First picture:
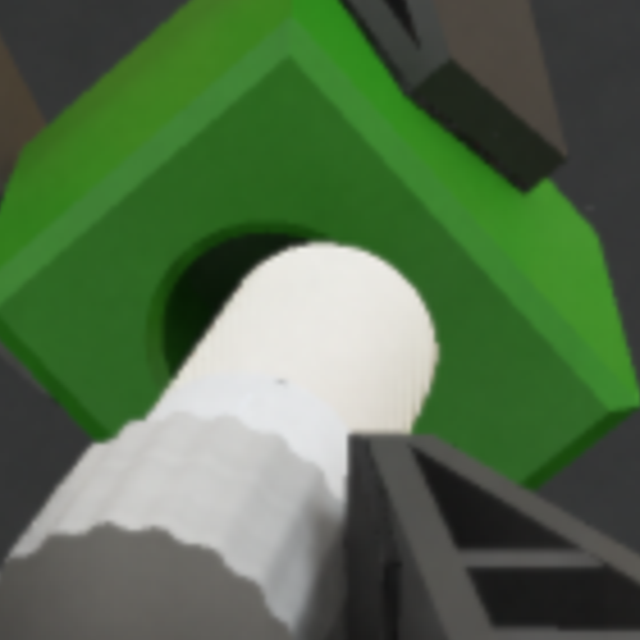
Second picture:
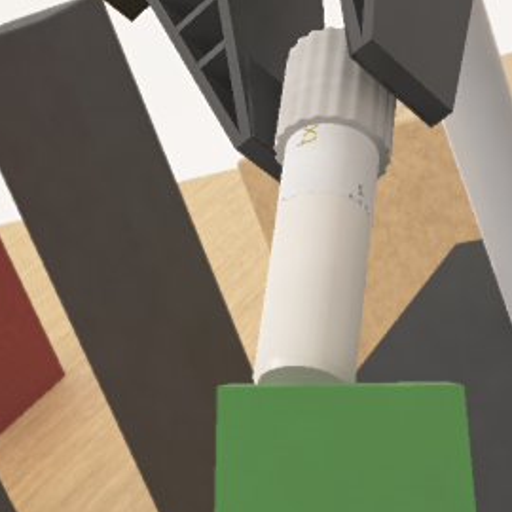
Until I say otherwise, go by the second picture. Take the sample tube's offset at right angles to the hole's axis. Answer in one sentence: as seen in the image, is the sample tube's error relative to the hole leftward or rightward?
Its error is leftward.
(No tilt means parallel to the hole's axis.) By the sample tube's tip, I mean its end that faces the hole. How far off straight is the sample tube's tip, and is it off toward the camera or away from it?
6.0°, away from the camera
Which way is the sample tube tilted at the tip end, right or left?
Left
